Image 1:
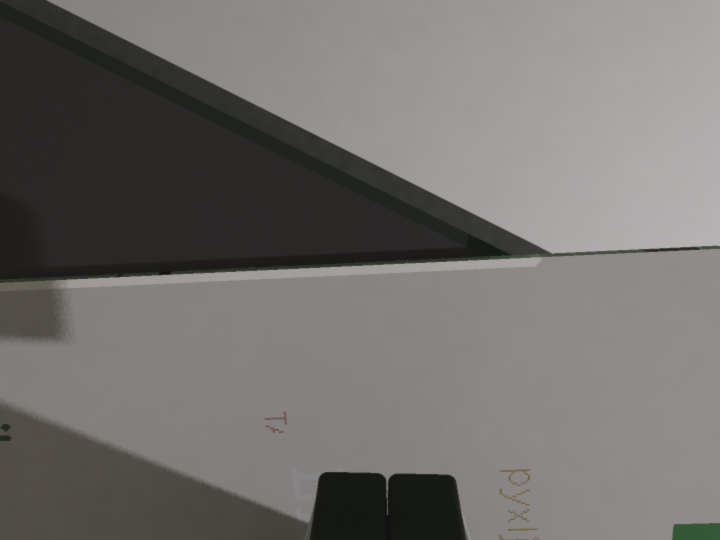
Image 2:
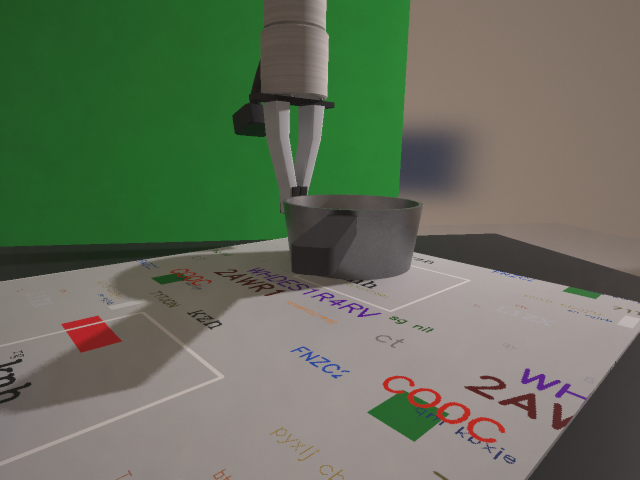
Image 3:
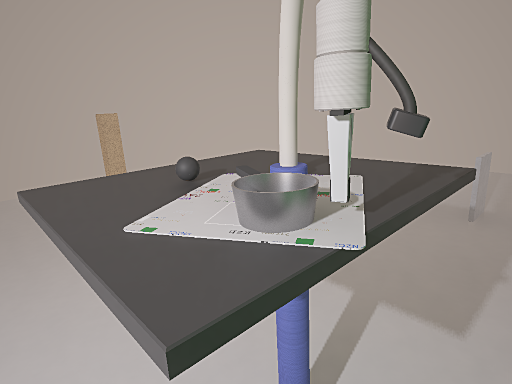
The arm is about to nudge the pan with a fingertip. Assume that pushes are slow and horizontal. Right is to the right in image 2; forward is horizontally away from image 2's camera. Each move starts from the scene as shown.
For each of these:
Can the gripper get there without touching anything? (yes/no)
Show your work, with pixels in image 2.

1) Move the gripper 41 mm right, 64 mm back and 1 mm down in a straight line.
Path of the gripper's tip: (293, 213) to (334, 225)
Height above the table: 33 mm to 33 mm
After 18 mm, a finger hits the pan at (302, 195).
Answer: no

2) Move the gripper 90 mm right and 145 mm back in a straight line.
Path of the gripper's tip: (293, 213) to (407, 245)
Height above the table: 33 mm to 33 mm
After 18 mm, a finger hits the pan at (302, 195).
Answer: no

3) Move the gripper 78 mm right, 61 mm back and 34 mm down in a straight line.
Path of the gripper's tip: (293, 213) to (372, 260)
Height above the table: 33 mm to -1 mm
After 19 mm, a finger hits the pan at (307, 195).
Answer: no
